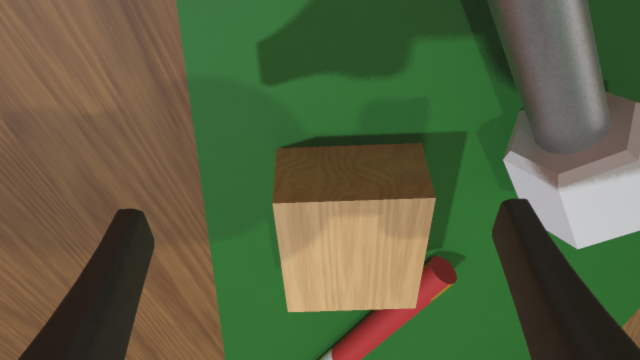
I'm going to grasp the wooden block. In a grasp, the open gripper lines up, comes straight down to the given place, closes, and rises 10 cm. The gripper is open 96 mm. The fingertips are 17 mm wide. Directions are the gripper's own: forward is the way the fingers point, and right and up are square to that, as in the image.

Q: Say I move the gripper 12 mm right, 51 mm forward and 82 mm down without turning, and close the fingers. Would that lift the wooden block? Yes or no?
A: Yes

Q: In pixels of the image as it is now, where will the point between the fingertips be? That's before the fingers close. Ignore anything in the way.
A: (349, 256)

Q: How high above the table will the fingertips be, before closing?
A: 12 mm

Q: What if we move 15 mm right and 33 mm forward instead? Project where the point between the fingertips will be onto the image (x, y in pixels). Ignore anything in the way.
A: (366, 144)

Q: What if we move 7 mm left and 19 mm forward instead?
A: (297, 175)
